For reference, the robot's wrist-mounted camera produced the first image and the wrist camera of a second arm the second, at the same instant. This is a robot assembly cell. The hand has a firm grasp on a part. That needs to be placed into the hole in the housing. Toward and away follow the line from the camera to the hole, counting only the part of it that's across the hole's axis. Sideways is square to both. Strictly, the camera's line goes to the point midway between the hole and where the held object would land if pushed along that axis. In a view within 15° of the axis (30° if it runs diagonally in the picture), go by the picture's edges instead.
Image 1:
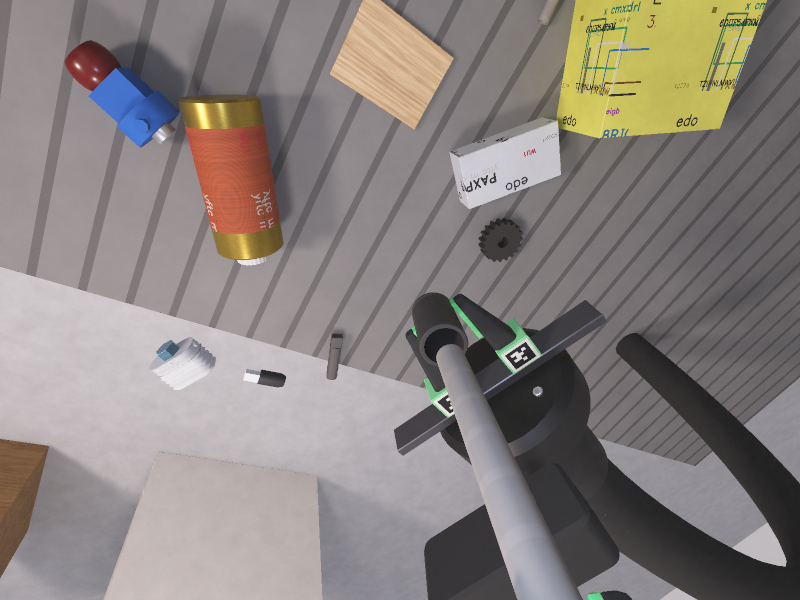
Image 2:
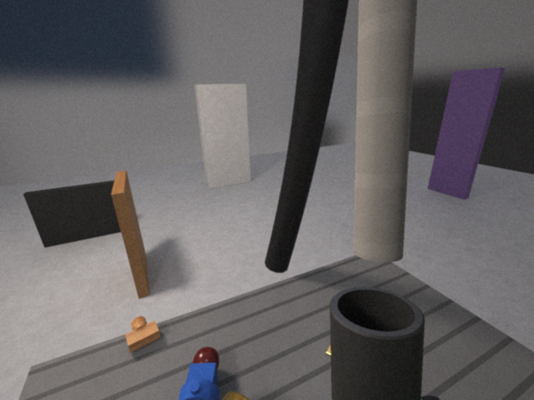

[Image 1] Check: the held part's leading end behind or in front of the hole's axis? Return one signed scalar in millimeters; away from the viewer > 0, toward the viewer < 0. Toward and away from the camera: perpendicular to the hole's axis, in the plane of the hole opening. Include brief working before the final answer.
Image 1: tip at (450, 356), hole at (444, 346)
Image 2: tip at (377, 253), hole at (374, 307)
Let g be the gap along the axis, d the offset away from image 1's camera, and s the offset to the right in image 1
s ≈ 0.8 mm
In image 1 it looks 4.3 mm out along the axis: 0.52 g + 0.86 d = 4.3
In image 2 it looks 11.7 mm out along the axis: 0.85 g - 0.52 d + 0.05 s = 11.7
Solving: g = 12.2 mm, d = -2.4 mm
Final answer: -2.4
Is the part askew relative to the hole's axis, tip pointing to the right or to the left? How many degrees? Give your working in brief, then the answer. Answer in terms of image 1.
Tip at (450, 356)
50 mm back along its center line: (490, 455)
If it were straight, that would be at (486, 458)
The difference has a component of 4.8 px to the right
At about 3.97 px/mm, that's 4.8 / 3.97 = 1.2 mm
Its tail end leans asin(1.2 / 50) = 1° that way, so its tip points to the left
Final answer: left, 1°
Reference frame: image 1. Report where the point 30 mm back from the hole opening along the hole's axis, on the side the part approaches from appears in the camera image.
(459, 390)
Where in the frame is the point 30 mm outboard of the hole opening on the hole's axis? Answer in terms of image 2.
(375, 176)
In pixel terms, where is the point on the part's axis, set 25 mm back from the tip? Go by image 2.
(381, 140)
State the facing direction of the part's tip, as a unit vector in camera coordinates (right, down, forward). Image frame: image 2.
[0.03, 0.99, 0.16]
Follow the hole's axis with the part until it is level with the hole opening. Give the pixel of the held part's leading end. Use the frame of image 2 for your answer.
(376, 302)
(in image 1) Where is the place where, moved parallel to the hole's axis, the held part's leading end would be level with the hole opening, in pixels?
(444, 340)
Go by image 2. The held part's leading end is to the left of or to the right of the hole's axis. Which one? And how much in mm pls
right, 0.5 mm
